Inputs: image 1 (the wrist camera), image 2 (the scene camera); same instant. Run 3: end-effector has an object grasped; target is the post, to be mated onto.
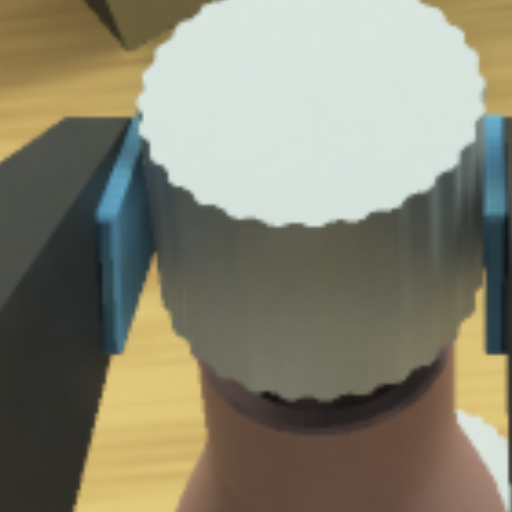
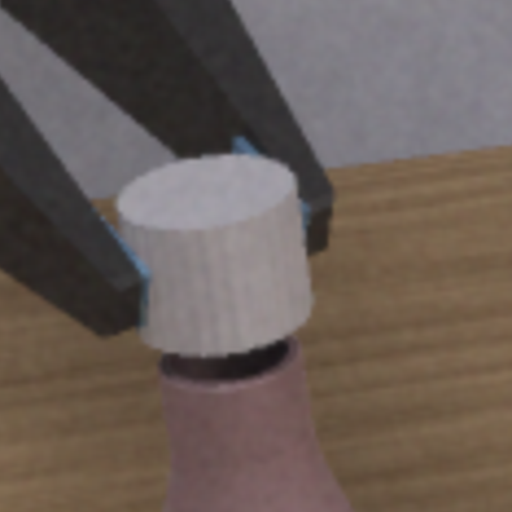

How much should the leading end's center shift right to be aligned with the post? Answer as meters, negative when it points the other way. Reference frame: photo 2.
-0.0002
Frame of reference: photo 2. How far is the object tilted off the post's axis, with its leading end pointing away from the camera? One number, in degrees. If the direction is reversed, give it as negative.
0
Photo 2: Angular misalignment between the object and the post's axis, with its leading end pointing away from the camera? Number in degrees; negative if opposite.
0
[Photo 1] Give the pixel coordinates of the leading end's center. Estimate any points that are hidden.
(322, 264)
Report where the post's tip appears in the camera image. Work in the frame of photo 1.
(325, 321)
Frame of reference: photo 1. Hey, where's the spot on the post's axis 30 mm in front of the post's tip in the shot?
(309, 63)
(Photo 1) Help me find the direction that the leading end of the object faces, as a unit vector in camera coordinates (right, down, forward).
[0.00, 0.80, 0.60]
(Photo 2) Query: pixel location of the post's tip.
(229, 355)
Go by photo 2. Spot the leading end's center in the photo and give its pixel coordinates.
(224, 315)
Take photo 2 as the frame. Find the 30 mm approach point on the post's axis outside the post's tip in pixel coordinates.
(201, 169)
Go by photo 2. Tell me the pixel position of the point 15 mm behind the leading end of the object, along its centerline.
(210, 222)
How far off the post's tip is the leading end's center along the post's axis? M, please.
0.0066 m
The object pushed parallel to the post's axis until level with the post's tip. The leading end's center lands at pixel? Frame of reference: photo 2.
(230, 356)
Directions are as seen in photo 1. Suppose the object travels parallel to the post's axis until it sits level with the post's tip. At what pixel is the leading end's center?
(326, 317)
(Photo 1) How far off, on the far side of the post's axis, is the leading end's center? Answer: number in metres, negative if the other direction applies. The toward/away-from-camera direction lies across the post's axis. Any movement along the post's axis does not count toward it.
0.0004
